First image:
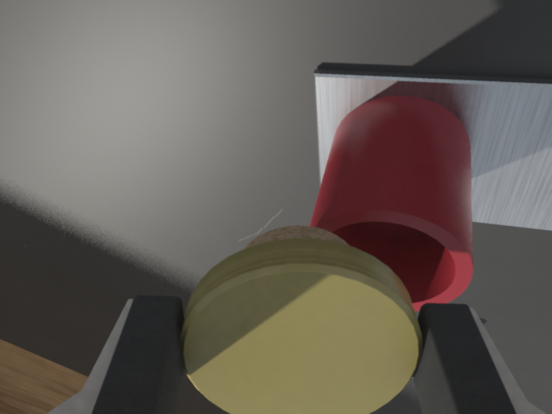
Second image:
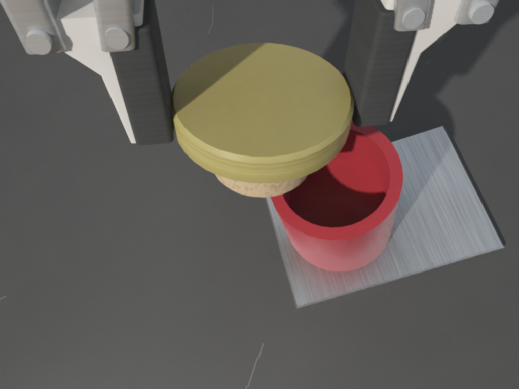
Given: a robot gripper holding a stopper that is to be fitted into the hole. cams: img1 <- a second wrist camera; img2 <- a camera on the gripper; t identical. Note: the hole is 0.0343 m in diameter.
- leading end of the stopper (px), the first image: (297, 277)
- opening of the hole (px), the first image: (384, 266)
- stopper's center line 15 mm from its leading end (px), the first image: (299, 324)
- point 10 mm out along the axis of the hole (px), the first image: (379, 299)
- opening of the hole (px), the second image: (333, 175)
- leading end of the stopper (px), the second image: (261, 157)
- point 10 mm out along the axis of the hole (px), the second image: (331, 161)
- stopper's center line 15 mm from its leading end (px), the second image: (261, 120)
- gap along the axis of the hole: 12 mm
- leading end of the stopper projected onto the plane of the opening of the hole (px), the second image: (268, 174)
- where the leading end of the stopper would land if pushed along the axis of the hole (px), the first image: (307, 238)

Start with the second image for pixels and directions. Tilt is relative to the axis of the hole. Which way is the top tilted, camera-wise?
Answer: Away from the camera.

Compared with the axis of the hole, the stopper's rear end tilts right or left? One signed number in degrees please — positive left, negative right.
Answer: -14

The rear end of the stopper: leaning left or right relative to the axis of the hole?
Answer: right

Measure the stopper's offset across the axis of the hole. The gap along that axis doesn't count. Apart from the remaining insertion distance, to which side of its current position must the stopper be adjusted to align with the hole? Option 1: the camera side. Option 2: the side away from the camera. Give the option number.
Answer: 1

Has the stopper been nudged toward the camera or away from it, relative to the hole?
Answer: Away from it
